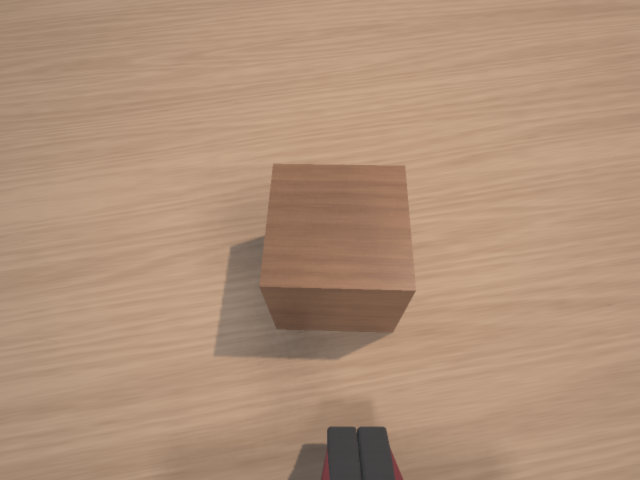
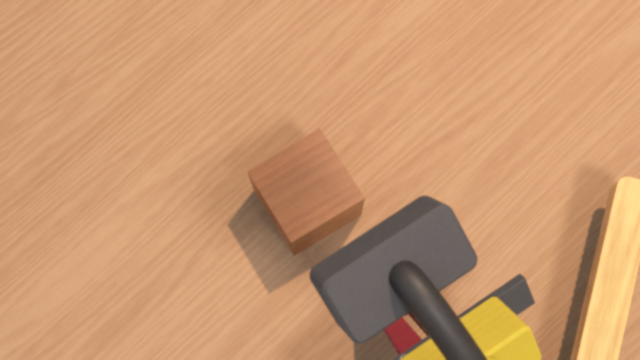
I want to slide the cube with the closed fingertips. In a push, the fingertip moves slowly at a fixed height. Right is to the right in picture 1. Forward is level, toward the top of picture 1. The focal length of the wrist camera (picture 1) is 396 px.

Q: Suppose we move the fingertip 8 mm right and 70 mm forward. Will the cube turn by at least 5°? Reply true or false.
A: true
